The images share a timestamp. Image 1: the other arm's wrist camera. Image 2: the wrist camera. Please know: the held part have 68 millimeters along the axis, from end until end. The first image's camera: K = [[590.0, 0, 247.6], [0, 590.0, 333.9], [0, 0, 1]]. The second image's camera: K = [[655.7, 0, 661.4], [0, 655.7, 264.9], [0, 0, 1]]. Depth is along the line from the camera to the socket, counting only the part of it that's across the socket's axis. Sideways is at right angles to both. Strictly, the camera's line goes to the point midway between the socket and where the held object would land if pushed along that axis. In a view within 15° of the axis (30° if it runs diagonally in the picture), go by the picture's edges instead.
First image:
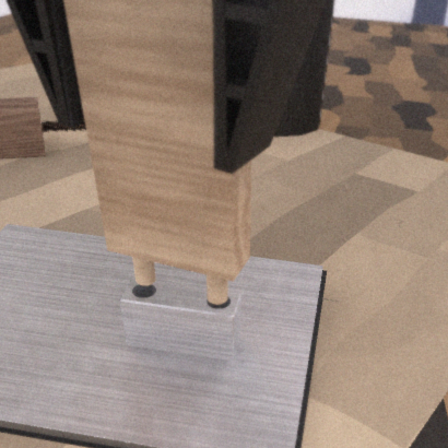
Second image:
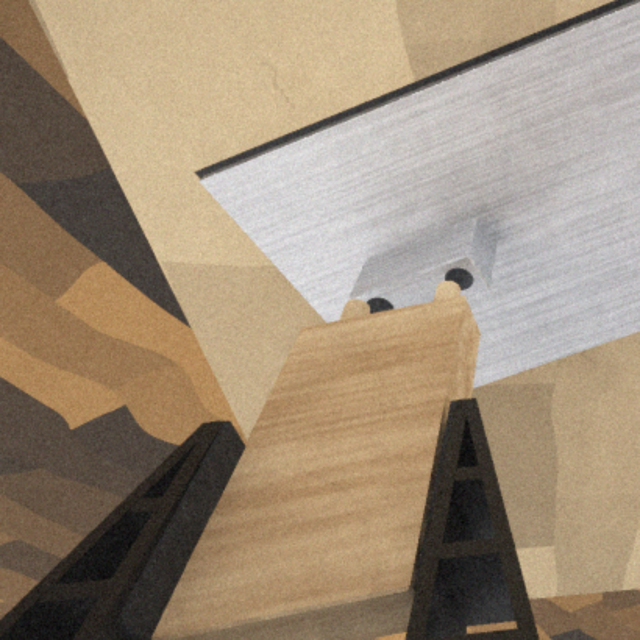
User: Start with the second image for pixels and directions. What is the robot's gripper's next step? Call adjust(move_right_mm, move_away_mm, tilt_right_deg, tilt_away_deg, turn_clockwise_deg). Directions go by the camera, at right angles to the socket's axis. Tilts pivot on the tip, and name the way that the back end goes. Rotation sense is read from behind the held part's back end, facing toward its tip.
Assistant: adjust(2.7, 1.3, -1, 1, -11)

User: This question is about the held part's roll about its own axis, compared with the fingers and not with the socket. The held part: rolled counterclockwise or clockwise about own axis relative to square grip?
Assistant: Counterclockwise
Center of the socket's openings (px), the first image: (181, 295)
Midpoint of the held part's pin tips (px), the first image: (181, 290)
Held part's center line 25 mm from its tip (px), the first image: (173, 197)
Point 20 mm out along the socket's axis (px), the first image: (177, 226)
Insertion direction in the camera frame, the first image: [-0.03, 0.74, 0.67]
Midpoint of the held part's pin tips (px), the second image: (403, 297)
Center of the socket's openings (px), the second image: (419, 293)
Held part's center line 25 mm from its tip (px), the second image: (377, 383)
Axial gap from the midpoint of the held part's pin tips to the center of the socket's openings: 4.1 mm
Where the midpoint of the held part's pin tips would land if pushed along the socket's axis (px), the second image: (407, 285)
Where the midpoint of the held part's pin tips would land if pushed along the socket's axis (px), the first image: (181, 303)

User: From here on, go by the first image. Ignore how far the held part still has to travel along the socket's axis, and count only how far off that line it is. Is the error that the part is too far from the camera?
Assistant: No
